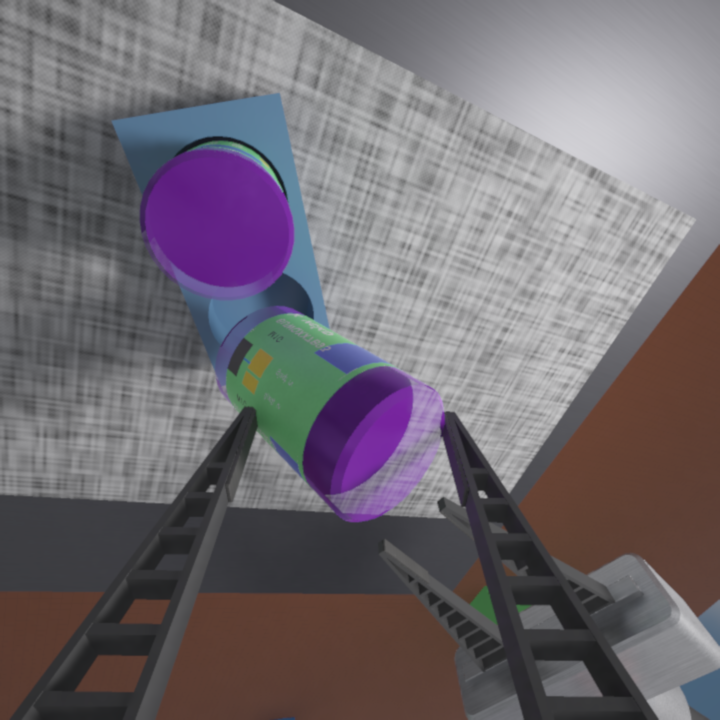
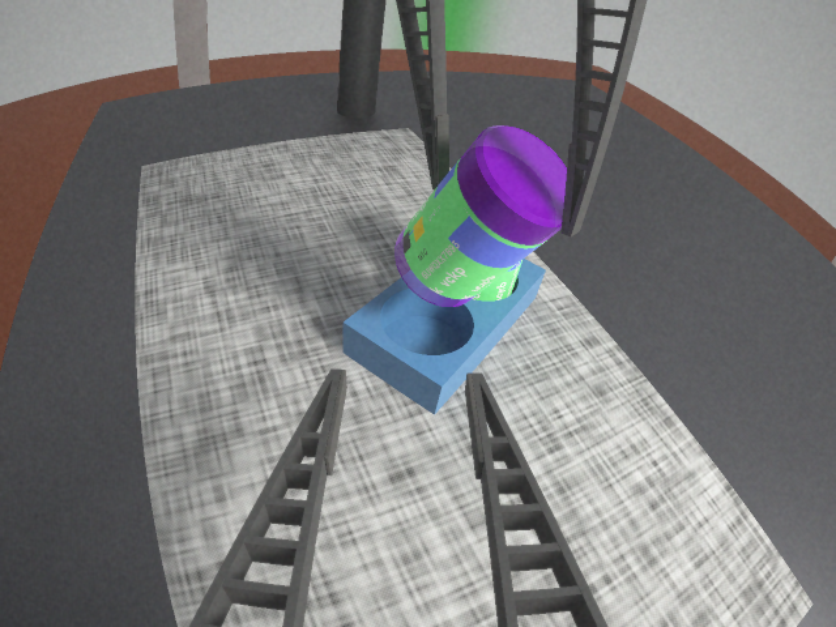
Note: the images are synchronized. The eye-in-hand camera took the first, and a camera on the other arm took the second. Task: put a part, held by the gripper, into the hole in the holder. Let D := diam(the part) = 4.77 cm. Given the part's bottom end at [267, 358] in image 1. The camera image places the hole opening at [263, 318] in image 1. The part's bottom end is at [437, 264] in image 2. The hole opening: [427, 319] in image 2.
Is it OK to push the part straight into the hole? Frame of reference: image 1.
No. Tilt the part's rear end 27° left, pivoting on its leading end. Then guide it straight in.
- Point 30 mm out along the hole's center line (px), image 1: [265, 345]
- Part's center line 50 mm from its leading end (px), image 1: [339, 413]
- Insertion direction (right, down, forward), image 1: [-0.23, -0.49, 0.84]
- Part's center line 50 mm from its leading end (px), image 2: [492, 209]
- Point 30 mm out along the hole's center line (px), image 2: [435, 277]
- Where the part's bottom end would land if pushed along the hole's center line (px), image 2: [426, 320]
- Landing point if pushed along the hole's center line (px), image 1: [264, 320]

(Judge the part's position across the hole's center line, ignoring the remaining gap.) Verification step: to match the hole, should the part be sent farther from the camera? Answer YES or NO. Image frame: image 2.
YES

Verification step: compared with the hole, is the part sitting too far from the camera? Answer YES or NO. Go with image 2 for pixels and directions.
NO
